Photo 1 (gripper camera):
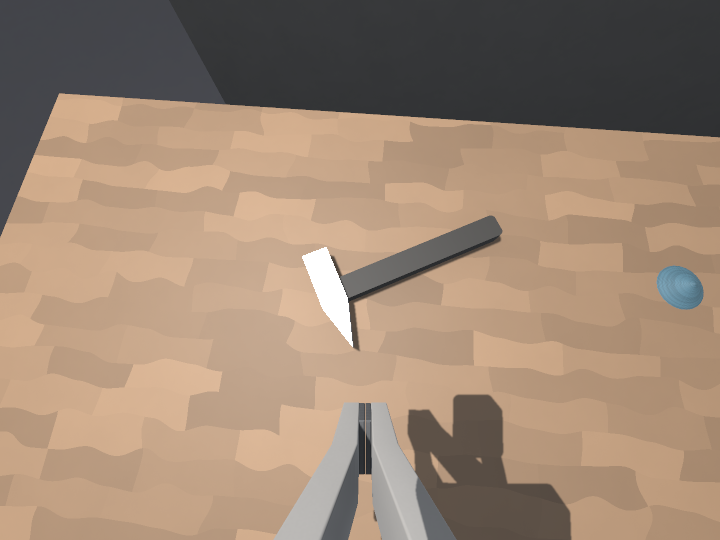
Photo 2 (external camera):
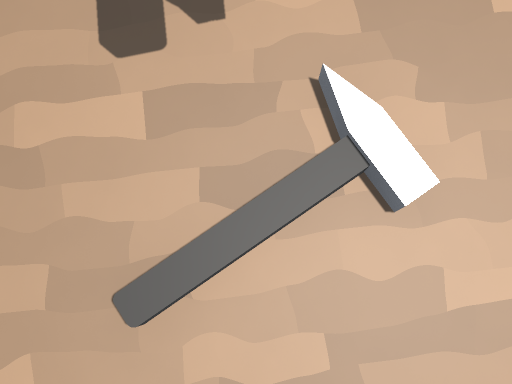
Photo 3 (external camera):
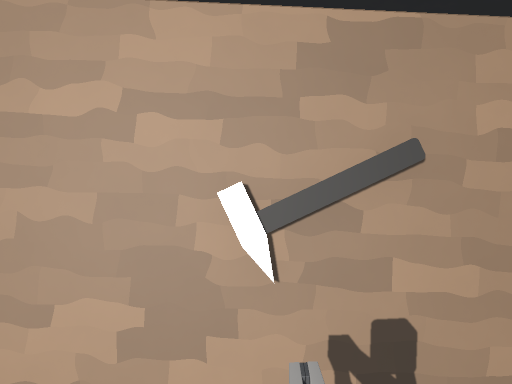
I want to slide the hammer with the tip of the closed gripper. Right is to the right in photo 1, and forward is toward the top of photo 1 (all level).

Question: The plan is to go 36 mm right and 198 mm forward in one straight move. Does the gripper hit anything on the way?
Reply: No.
